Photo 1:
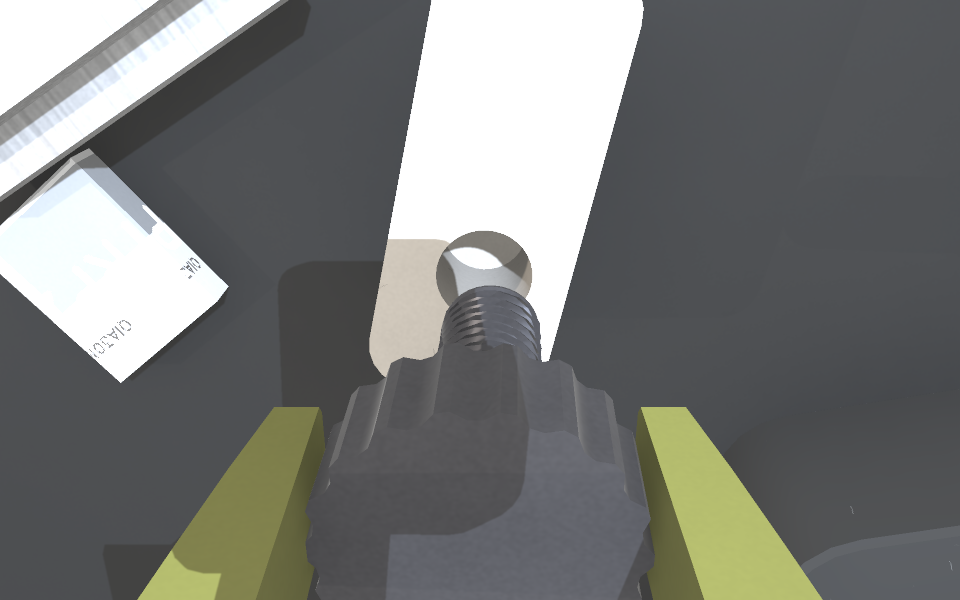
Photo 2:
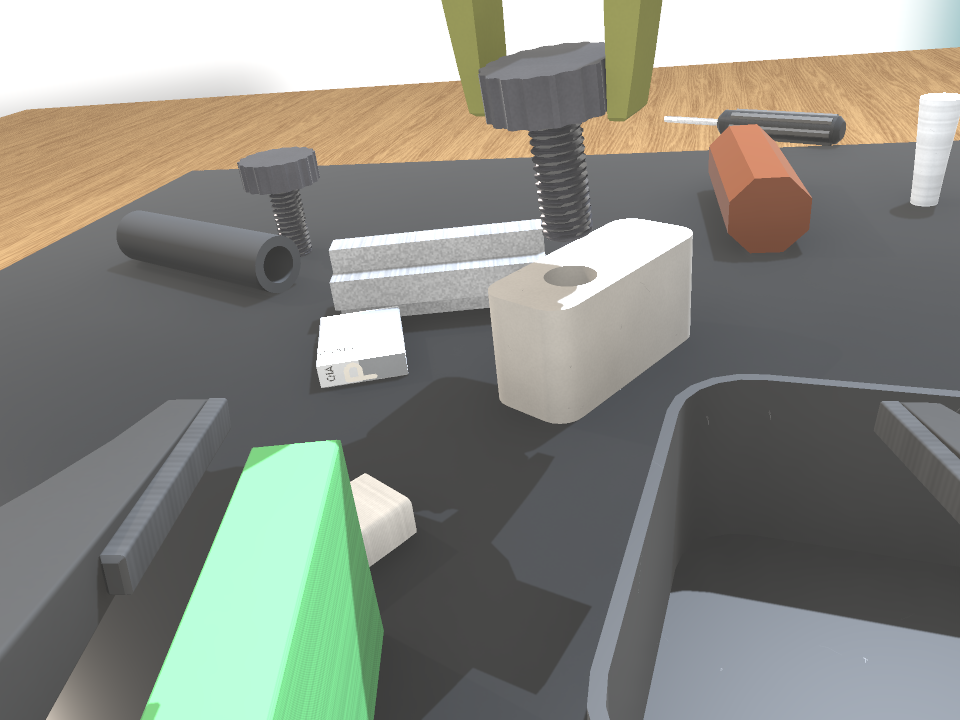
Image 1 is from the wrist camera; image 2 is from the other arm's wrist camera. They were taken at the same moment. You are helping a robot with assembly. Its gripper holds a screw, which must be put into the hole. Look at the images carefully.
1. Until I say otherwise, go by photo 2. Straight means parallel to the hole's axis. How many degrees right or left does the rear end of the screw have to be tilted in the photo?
3.8° right.
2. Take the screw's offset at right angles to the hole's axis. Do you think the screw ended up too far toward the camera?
Yes
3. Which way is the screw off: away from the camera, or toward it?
toward
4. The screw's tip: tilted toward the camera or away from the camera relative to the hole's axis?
Away
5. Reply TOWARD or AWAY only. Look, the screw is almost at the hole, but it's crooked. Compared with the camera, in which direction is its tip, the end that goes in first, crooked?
AWAY
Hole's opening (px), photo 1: (484, 276)
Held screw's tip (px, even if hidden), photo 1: (491, 326)
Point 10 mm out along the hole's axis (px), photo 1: (483, 298)
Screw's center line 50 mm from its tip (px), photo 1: (477, 549)
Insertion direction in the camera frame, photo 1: [0.01, -0.39, 0.92]
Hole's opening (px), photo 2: (570, 275)
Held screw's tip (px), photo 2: (568, 231)
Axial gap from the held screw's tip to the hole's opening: 15.8 mm
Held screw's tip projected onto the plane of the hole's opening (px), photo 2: (570, 279)
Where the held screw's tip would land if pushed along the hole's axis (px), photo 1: (491, 289)
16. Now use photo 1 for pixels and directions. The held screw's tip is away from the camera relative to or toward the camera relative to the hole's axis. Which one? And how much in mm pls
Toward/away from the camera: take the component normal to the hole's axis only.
Away, 2.6 mm
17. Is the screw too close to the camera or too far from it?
Too far
